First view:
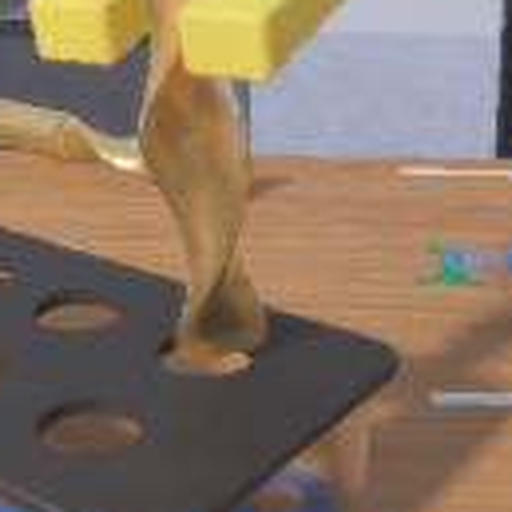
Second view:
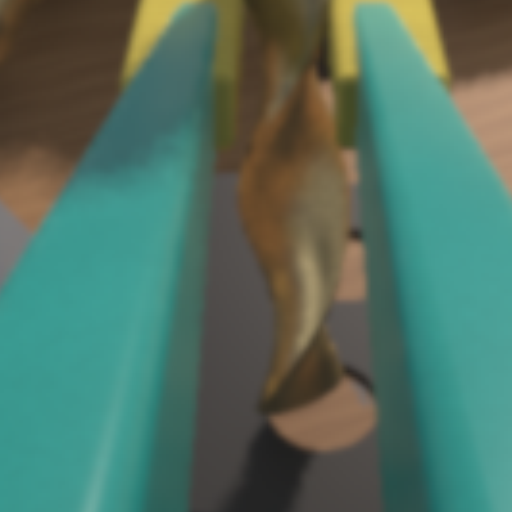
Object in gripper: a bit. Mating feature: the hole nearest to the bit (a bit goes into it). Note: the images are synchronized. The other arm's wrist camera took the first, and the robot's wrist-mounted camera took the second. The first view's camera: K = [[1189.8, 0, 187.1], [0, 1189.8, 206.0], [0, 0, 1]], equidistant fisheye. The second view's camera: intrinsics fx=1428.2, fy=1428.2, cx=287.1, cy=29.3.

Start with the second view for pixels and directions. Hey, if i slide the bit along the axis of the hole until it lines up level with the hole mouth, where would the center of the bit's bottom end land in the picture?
(300, 403)

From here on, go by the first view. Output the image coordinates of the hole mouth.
(204, 352)

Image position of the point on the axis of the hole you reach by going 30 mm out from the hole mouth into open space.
(200, 123)

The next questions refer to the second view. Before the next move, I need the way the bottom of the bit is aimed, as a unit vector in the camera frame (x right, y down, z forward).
[0.03, 0.93, 0.37]

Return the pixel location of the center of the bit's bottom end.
(300, 391)

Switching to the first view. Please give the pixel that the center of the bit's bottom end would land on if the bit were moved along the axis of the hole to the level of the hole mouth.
(222, 356)

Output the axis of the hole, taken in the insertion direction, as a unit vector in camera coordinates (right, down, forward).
[0.02, 0.94, 0.35]

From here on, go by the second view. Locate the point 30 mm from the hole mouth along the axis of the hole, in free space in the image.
(325, 207)

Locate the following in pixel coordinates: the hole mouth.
(323, 403)

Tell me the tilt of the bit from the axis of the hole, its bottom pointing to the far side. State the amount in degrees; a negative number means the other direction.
-15

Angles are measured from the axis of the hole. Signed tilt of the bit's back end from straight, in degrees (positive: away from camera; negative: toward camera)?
+15°

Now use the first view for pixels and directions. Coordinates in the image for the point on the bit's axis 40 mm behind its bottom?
(179, 56)

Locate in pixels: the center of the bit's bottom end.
(222, 342)

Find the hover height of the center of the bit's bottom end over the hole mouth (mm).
2.1 mm

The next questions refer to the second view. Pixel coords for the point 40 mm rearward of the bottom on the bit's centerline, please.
(287, 56)
